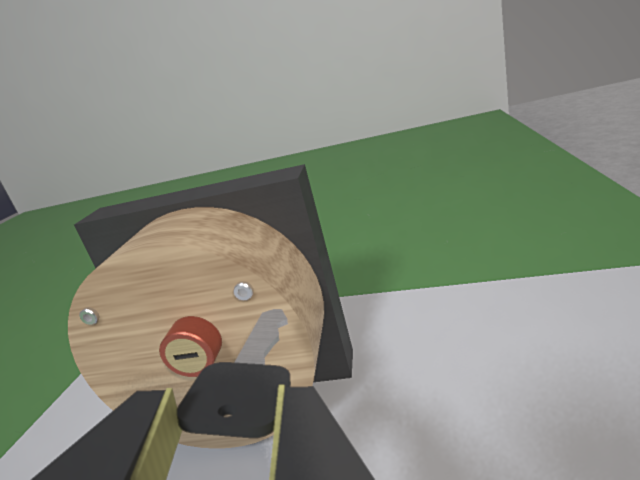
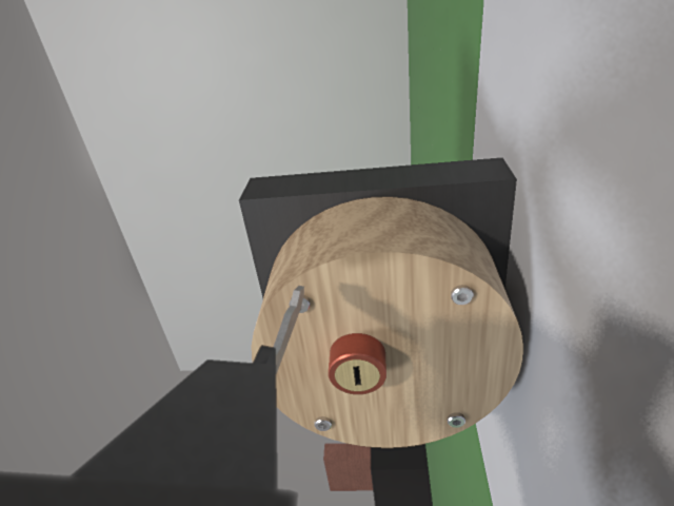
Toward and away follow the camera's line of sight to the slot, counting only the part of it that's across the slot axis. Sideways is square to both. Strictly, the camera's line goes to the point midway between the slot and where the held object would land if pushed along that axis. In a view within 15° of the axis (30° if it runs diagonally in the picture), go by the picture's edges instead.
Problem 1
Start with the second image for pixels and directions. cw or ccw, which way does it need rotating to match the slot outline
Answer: ccw

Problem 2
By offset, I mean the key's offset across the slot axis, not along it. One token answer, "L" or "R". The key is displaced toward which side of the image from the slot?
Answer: L

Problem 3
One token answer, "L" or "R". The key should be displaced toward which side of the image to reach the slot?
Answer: R

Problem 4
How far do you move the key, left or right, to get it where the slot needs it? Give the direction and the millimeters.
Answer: 20 mm right

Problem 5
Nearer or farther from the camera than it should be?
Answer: nearer

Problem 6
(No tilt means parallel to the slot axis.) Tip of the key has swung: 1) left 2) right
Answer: 2
